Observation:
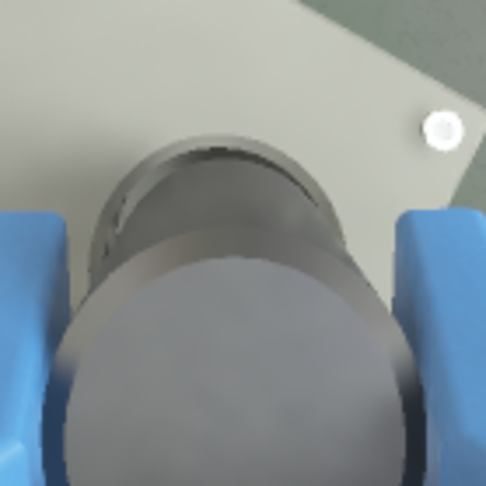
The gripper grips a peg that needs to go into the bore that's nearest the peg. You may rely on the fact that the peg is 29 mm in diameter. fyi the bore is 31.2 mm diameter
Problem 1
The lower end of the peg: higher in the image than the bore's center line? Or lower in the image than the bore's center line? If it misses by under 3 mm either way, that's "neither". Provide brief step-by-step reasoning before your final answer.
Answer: Leading end at [225, 274], bore at [218, 268]
Gap along the axis ≈ 7.6 mm
Pushed straight in, it lands at [225, 265]
Its miss has a component of 2.9 px up in the image
Scale that way ≈ 7.9 px/mm
Offset = 2.9 / 7.9 = 0.4 mm
Answer: neither

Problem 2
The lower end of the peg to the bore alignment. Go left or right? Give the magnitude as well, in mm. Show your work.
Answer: Leading end at [225, 274], bore at [218, 268]
Gap along the axis ≈ 7.6 mm
Pushed straight in, it lands at [225, 265]
Its miss has a component of 7.0 px right
Scale that way ≈ 7.47 px/mm
Offset = 7.0 / 7.47 = 0.9 mm
Answer: 0.9 mm left

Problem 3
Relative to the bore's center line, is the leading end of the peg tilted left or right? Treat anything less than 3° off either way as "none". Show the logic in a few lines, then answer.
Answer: Leading end at [225, 274]
50 mm back along its center line: [230, 362]
If it were straight, that would be at [227, 362]
The difference has a component of 2.9 px right
At about 10.96 px/mm, that's 2.9 / 10.96 = 0.3 mm
Its rear end leans asin(0.3 / 50) = 0° that way
Answer: none

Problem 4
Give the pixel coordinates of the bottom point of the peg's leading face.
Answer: [225, 379]

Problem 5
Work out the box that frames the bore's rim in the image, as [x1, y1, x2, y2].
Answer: [102, 149, 334, 393]

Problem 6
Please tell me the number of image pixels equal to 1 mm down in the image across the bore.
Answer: 7.9

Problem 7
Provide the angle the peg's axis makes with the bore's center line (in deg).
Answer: 0
